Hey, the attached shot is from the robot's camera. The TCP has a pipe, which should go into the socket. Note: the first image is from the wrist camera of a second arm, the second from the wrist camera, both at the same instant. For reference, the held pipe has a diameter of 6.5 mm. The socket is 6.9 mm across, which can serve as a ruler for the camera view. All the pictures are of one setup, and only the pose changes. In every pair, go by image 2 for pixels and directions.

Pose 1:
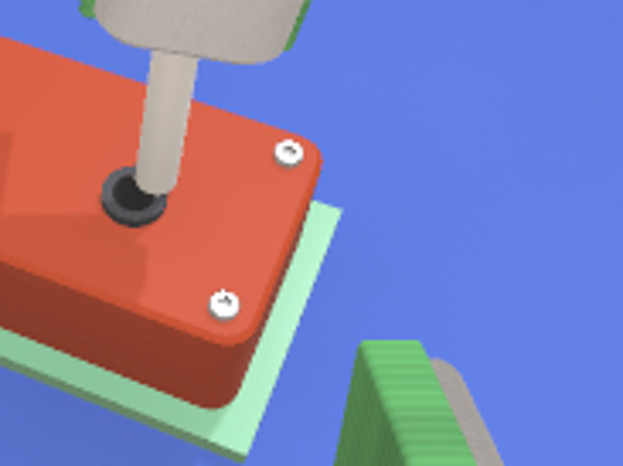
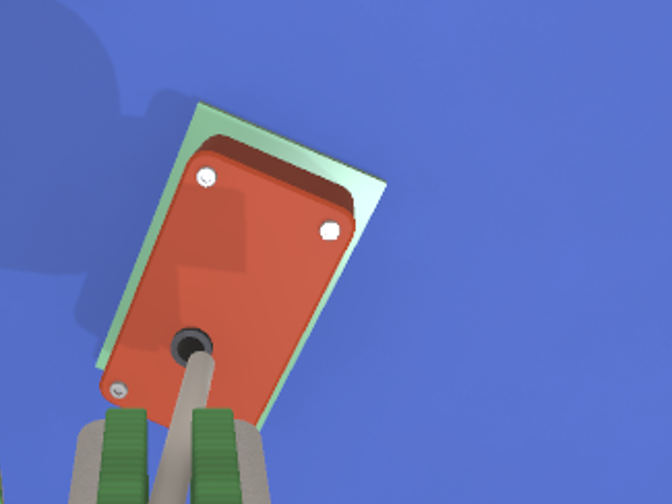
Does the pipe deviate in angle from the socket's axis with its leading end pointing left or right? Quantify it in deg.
Left, 3°
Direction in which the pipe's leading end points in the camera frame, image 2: [0.14, -0.40, 0.90]
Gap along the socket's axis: 0.03 cm

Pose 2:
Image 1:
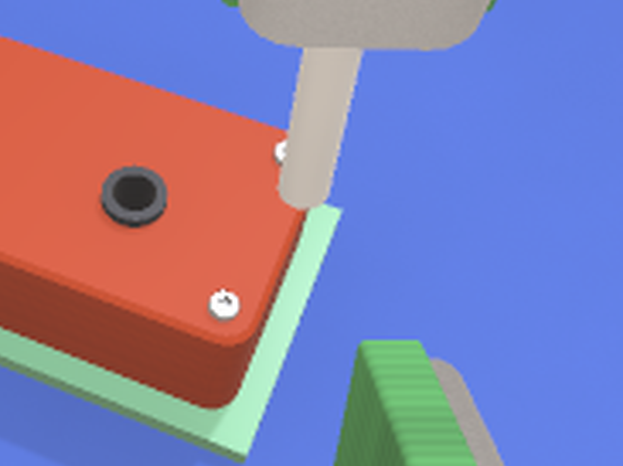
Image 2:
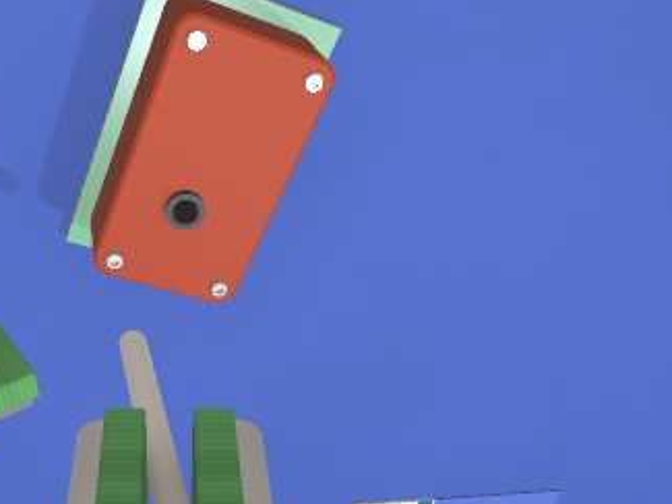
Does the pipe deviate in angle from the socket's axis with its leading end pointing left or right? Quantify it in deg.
Left, 4°
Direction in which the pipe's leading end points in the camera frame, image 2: [-0.17, -0.52, 0.84]
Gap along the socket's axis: 2.60 cm

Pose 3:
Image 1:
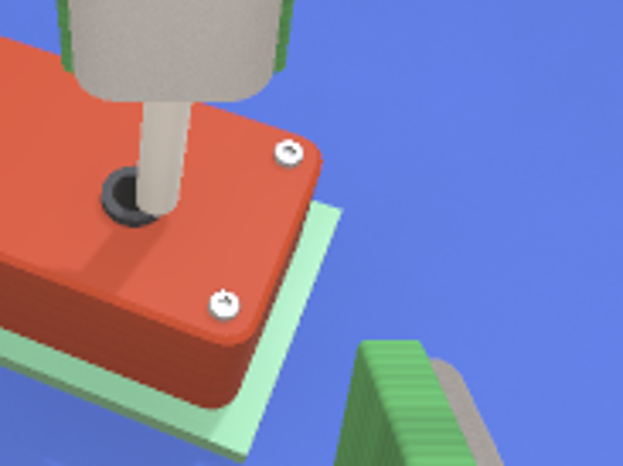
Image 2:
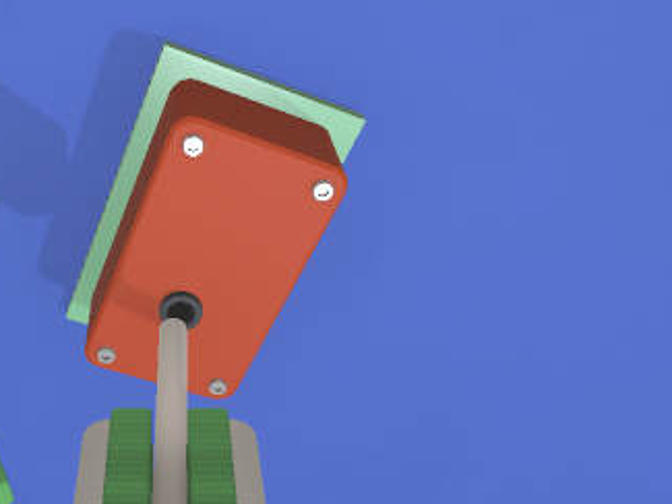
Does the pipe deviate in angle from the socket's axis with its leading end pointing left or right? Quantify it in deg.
Right, 1°
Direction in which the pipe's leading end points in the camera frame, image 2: [0.01, -0.59, 0.81]
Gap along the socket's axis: 0.17 cm

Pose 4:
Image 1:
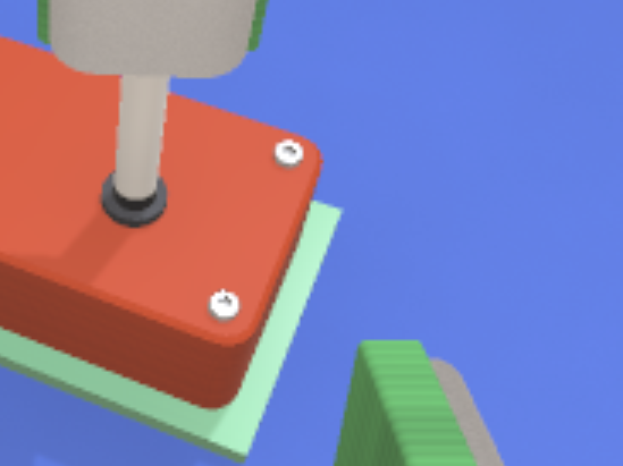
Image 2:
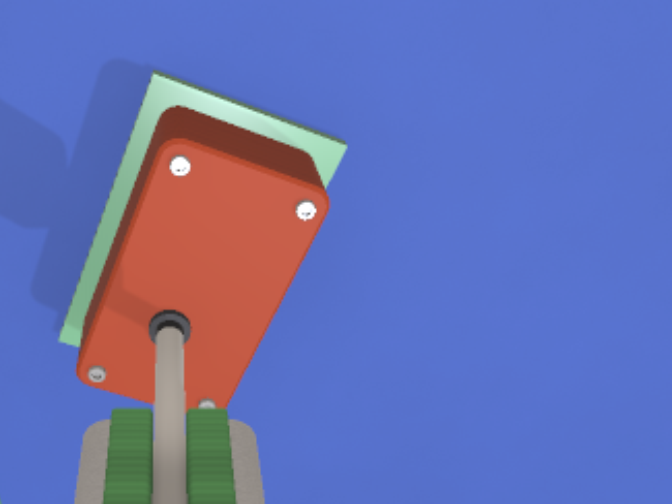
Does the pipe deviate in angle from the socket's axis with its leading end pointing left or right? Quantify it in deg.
0°
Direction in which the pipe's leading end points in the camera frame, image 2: [0.00, -0.54, 0.84]
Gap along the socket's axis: 0.29 cm

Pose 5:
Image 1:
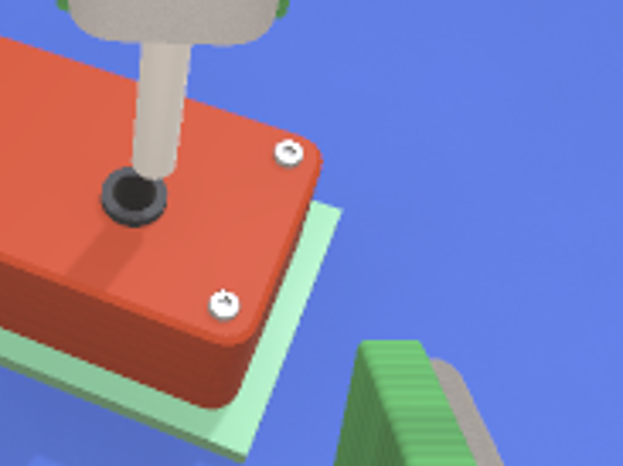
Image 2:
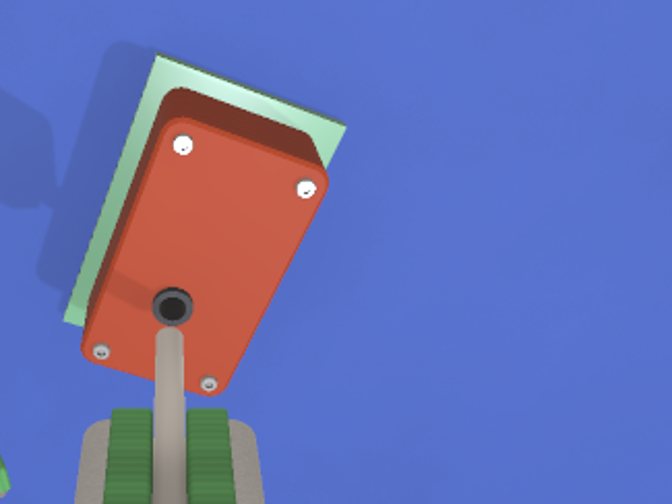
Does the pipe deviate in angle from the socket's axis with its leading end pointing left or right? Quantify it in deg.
0°
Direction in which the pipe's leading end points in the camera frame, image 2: [0.00, -0.54, 0.84]
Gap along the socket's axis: 0.96 cm
